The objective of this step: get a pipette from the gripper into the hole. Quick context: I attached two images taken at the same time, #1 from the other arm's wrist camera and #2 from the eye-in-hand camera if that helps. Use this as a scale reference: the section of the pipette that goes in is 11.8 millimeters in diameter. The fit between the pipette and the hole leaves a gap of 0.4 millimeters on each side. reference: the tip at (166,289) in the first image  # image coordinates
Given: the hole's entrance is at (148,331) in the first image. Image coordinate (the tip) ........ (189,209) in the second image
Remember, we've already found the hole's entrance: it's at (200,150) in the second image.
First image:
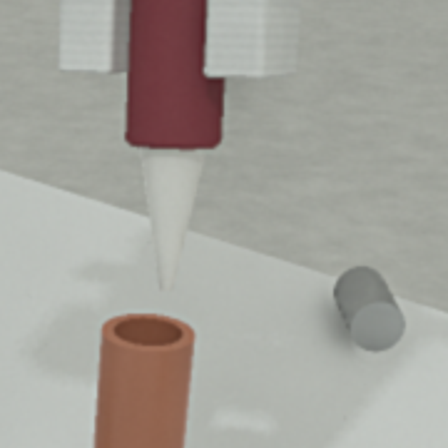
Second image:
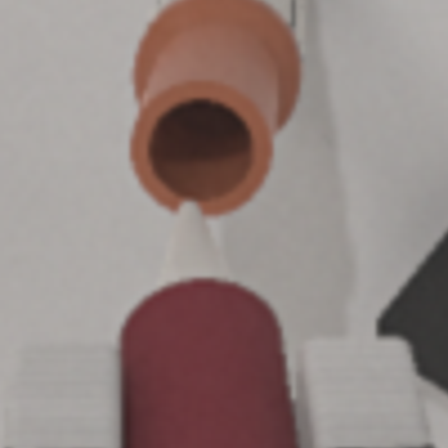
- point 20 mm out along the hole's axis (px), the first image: (157,227)
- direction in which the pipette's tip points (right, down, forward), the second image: [0.00, -0.64, 0.77]
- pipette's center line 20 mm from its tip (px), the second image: (197,309)
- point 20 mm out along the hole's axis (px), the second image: (188,208)
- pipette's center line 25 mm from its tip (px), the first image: (172,150)
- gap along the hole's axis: 7 mm
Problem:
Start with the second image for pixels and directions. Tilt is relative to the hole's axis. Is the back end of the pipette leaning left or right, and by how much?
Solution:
Right, 9°
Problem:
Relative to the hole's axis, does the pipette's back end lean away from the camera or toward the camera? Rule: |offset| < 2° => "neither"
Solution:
away
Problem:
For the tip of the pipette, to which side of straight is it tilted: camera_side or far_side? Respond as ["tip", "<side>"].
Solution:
["tip", "camera_side"]
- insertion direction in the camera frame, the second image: [0.13, -0.47, 0.87]
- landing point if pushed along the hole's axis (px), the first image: (163,323)
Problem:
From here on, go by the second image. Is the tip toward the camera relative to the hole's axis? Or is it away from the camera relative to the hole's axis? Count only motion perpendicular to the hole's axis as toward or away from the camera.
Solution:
away
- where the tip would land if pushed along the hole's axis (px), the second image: (193,190)
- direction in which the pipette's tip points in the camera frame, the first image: [-0.02, 0.98, 0.22]
